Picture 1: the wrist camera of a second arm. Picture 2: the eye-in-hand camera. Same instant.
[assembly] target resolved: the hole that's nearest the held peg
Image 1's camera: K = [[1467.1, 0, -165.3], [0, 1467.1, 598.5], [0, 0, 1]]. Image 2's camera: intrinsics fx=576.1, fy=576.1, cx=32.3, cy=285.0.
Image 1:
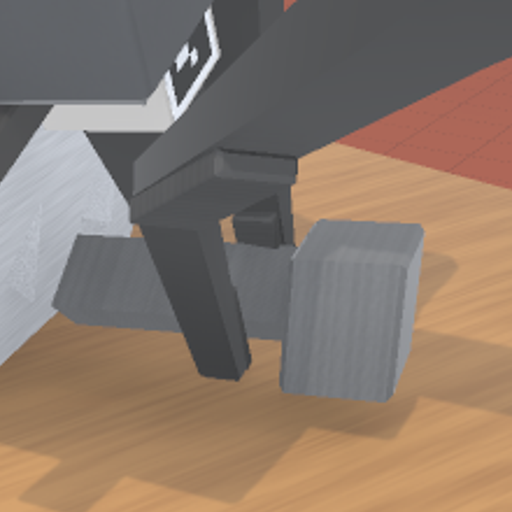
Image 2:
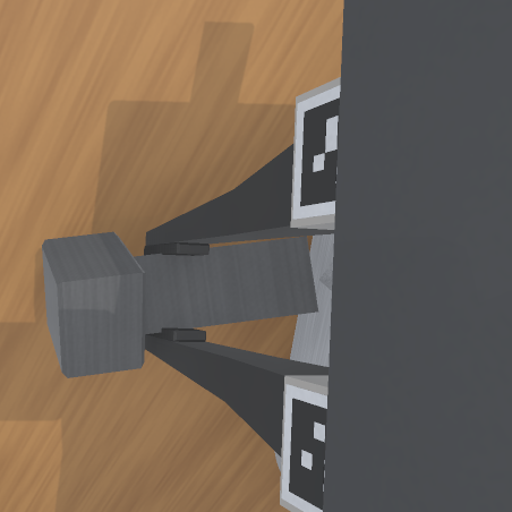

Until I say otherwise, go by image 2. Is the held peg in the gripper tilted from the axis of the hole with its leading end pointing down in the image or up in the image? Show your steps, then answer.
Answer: Leading end at x=300, y=275
50 mm back along its center line: x=91, y=301
If it were straight, that would be at x=87, y=286
The difference has a component of 15.1 px down in the image
At about 4.35 px/mm, that's 15.1 / 4.35 = 3.5 mm
Its rear end leans asin(3.5 / 50) = 4° that way, so its leading end points up in the image
=> up
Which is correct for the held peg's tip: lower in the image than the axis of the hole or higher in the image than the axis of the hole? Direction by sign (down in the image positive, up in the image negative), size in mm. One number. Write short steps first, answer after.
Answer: Leading end at x=300, y=275, hole at x=344, y=276
Gap along the axis ≈ 7.9 mm
Pushed straight in, it lands at x=334, y=274
Its miss has a component of 2.6 px up in the image
Scale that way ≈ 4.33 px/mm
Offset = 2.6 / 4.33 = 0.6 mm
=> -0.6
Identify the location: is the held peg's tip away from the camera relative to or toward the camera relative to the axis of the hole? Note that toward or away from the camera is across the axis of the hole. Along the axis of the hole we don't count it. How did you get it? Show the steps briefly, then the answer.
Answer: Image 2: leading end at x=300, y=275, hole at x=344, y=276
Image 1: leading end at x=68, y=288, hole at x=27, y=262
Let g be the gap along the axis, d the offset away from image 2's camera, and s the offset downward in image 2
s ≈ -0.6 mm
In image 2 it looks 8.9 mm out along the axis: 0.87 g + 0.49 d = 8.9
In image 1 it looks 3.3 mm across the axis (down is positive): 0.68 d - 0.73 s = 3.3
Solving: g = 7.9 mm, d = 4.2 mm
=> away
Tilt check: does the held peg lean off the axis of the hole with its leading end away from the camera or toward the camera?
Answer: away
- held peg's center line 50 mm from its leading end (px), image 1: x=351, y=308
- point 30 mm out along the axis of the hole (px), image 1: x=187, y=290
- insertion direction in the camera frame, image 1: [-0.89, -0.25, 0.39]
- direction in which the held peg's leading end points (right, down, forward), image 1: [-0.90, -0.16, 0.41]
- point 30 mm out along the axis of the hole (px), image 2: x=212, y=282
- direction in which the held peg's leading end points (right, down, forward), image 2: [0.99, -0.12, 0.08]
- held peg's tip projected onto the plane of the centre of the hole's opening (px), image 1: x=28, y=281
